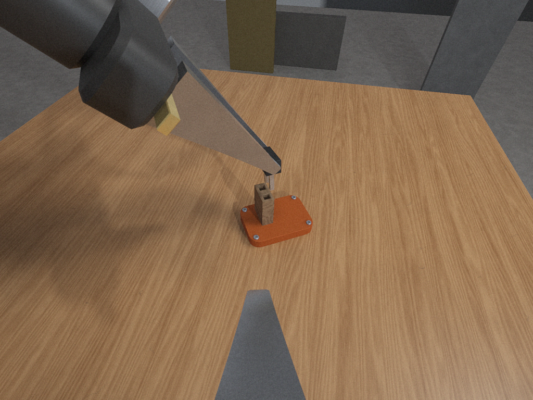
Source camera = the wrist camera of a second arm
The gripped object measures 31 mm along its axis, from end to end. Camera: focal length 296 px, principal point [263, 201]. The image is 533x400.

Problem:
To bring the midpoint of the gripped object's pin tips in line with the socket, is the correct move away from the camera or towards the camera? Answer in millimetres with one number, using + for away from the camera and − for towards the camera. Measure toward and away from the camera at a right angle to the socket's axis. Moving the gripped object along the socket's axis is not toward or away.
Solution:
-1.1
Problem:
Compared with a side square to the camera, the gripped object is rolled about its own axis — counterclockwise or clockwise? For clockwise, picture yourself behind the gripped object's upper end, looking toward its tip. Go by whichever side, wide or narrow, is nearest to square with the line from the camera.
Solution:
Counterclockwise
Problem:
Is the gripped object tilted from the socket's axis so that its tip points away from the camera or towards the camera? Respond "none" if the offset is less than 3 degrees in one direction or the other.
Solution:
Towards
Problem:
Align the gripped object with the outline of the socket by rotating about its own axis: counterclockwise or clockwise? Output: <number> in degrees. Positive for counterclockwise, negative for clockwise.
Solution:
-0.8
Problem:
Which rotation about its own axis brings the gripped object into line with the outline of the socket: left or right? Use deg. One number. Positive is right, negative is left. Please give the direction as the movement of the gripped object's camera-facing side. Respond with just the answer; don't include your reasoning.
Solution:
-0.8
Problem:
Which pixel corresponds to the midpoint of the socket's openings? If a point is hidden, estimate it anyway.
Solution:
[264, 192]
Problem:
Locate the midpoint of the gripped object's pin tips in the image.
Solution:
[269, 185]
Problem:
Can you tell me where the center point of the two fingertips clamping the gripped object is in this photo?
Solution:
[271, 160]
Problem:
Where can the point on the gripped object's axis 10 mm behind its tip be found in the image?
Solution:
[268, 175]
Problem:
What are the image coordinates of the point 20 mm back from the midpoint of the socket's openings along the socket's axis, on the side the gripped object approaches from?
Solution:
[264, 175]
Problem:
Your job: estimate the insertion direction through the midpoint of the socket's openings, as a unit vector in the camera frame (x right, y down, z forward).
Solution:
[-0.01, 0.69, 0.72]
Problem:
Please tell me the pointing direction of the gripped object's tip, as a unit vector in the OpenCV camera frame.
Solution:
[0.05, 0.78, 0.63]
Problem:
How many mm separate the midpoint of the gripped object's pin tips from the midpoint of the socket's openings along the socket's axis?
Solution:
7.3 mm
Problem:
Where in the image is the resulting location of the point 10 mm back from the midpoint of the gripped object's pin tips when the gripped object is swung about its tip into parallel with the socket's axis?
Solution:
[269, 176]
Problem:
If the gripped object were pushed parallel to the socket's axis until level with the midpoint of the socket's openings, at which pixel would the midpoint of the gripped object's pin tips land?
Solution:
[268, 191]
